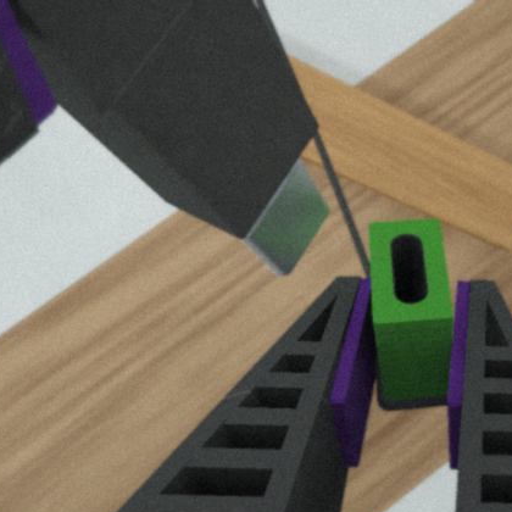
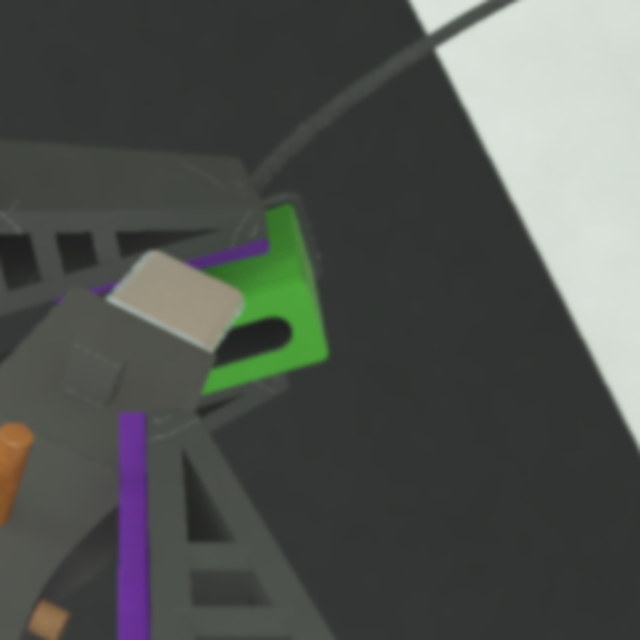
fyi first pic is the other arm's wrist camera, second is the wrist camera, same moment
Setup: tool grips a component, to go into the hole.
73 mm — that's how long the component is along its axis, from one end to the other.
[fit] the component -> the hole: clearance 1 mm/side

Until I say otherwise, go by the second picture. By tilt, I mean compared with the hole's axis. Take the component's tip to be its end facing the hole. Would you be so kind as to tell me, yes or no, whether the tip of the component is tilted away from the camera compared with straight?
Yes
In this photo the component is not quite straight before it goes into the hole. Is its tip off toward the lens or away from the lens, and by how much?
Away from the lens, 5°
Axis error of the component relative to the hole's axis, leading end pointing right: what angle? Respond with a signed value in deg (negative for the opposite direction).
21
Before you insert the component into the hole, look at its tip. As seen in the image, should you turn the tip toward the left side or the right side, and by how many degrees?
The left side, 21 degrees
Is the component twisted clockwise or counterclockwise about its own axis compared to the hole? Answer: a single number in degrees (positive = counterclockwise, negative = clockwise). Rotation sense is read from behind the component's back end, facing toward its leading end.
-36
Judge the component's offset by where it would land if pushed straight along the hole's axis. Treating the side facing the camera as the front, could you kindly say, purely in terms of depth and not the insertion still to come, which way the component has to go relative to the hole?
Toward the back
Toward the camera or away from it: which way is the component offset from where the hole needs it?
Toward
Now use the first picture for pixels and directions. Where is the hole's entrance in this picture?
(408,267)
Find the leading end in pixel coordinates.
(302,239)
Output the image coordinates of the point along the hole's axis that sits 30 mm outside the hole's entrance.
(396,103)
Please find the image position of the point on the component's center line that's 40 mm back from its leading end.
(153,47)
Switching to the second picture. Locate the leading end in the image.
(194,280)
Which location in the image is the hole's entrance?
(233,345)
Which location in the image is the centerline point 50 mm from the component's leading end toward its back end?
(14,509)
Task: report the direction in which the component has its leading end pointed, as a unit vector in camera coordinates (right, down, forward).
[0.37, -0.59, 0.72]
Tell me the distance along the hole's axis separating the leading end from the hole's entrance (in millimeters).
8 mm
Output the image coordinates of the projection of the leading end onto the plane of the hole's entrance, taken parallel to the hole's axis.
(193,247)
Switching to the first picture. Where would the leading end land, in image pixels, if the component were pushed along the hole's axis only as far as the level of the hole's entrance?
(311,276)
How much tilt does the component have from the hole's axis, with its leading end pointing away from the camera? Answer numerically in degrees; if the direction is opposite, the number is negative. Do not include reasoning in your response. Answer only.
19
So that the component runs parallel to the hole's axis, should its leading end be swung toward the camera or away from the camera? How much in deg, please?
toward, 19°
